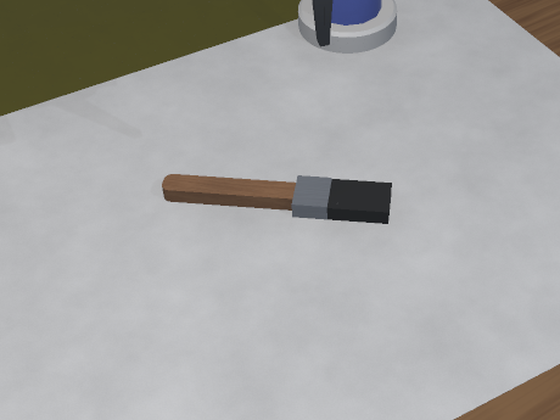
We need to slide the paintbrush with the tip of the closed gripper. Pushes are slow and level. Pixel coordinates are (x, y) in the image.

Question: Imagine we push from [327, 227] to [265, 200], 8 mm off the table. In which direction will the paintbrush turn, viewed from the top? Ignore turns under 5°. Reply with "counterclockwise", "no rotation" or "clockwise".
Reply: no rotation
